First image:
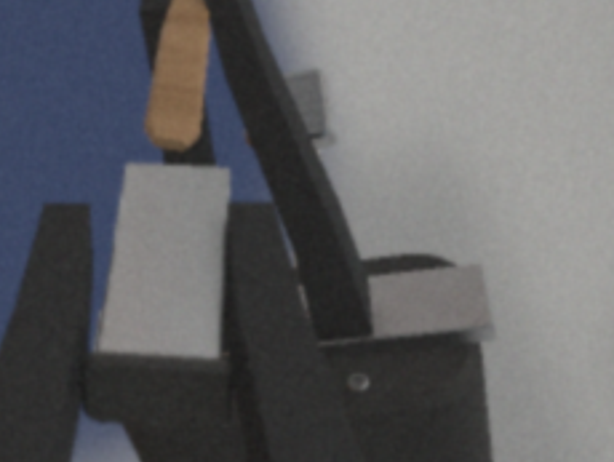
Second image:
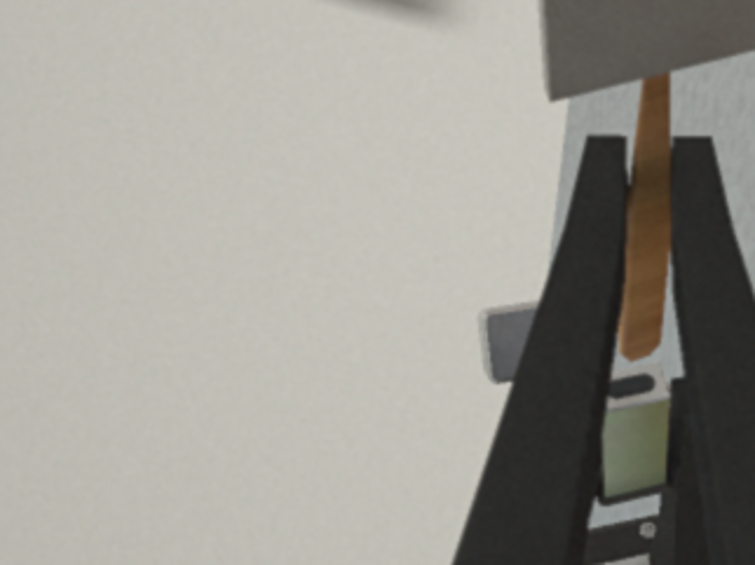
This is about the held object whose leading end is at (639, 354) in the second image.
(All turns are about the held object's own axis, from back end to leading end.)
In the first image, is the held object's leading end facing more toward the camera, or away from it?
toward

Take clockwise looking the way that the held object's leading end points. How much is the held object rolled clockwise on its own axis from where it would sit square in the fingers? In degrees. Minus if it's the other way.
-22
